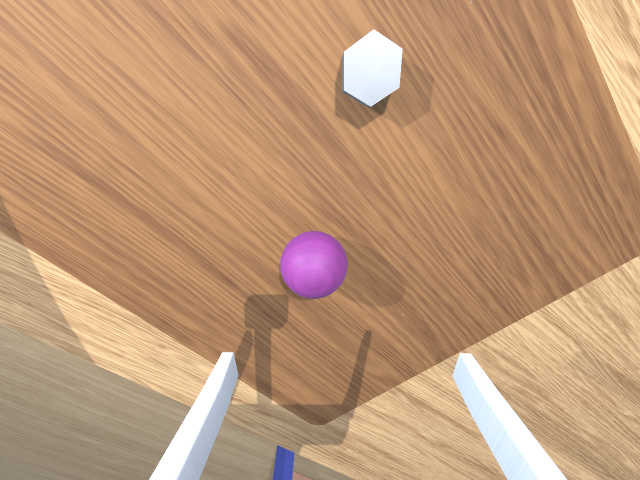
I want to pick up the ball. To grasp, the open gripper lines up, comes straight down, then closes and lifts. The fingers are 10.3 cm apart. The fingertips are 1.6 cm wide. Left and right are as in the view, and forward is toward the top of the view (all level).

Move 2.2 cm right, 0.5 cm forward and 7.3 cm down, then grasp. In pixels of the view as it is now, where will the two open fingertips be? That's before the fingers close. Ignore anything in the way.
(296, 269) and (443, 269)

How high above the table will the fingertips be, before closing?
3.1 cm

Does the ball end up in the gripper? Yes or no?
No
